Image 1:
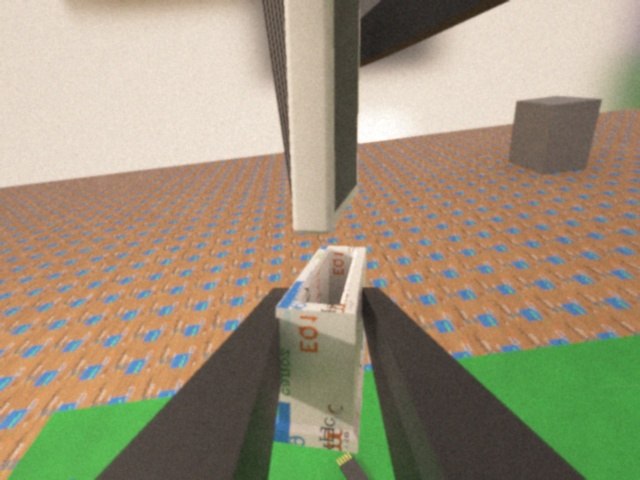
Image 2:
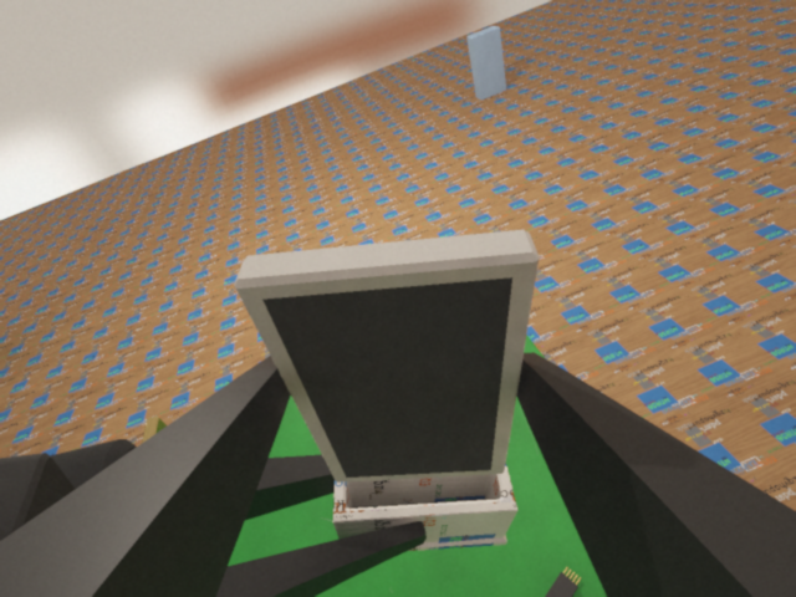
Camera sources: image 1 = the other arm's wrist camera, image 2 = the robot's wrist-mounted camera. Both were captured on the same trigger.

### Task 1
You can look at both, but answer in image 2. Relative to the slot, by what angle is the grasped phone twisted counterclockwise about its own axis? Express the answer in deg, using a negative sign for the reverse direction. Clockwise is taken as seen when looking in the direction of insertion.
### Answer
-3
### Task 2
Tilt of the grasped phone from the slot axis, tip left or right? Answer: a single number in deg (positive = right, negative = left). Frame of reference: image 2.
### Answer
5
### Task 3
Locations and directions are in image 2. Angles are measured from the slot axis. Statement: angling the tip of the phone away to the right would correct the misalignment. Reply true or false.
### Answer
false
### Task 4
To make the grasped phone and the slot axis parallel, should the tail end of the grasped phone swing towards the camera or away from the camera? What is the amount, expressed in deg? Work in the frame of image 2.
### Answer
1 deg away
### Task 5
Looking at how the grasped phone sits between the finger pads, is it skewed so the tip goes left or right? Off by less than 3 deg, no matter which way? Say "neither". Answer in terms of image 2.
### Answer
Right
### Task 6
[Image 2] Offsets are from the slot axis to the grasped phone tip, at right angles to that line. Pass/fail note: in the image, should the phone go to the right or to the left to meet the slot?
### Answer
To the right
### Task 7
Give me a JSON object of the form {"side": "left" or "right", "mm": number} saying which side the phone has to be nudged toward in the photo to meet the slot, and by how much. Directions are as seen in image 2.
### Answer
{"side": "right", "mm": 2.5}
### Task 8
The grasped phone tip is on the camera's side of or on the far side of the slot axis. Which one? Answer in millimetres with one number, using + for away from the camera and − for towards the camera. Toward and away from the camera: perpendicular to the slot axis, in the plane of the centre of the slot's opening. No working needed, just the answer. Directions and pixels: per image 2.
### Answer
-0.5
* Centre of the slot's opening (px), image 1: (333, 268)
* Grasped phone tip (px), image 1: (333, 209)
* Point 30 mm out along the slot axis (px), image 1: (334, 185)
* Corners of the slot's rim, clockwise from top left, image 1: (329, 248), (355, 249), (339, 303), (297, 300)
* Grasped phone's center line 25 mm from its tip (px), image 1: (332, 134)
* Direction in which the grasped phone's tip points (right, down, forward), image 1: [0.02, 0.96, 0.28]
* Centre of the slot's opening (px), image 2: (423, 488)
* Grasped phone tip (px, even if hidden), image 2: (418, 465)
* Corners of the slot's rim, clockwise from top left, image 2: (346, 478), (496, 469), (503, 498), (345, 508)
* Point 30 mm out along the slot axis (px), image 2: (425, 455)
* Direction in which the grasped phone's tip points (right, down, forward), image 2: [0.11, 0.71, 0.69]
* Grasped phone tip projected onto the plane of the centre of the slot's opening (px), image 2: (416, 488)
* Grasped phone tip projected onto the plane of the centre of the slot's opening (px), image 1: (332, 270)
